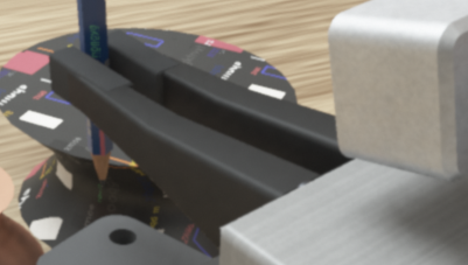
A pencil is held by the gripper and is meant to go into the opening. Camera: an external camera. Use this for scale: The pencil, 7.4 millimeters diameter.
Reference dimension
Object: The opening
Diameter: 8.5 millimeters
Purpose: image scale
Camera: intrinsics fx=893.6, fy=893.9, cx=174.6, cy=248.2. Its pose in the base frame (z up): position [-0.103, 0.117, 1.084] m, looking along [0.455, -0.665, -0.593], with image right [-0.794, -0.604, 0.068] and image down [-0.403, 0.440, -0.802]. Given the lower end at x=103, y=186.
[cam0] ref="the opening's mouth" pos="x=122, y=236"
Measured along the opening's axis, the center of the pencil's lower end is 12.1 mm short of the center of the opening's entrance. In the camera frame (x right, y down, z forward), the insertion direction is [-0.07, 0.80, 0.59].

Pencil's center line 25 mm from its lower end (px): x=98, y=122
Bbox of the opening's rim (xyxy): [108, 228, 136, 245]
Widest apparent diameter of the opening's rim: 28 px
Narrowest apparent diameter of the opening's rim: 16 px
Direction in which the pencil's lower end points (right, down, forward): [-0.01, 0.67, 0.74]
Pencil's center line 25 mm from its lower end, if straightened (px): x=104, y=112
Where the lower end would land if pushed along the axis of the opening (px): x=102, y=219
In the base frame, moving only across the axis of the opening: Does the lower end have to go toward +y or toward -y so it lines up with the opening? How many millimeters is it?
2.7 mm +y
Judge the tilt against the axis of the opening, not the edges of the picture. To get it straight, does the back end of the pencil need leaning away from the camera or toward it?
Away from the camera
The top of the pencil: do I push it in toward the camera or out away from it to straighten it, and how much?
Out away from the camera, 11 degrees
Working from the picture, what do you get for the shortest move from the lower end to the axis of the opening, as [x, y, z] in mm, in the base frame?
[-10.6, 2.7, 0.0]
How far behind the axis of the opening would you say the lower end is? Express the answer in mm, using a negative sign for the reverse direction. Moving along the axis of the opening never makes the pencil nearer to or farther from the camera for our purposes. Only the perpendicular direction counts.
8.8
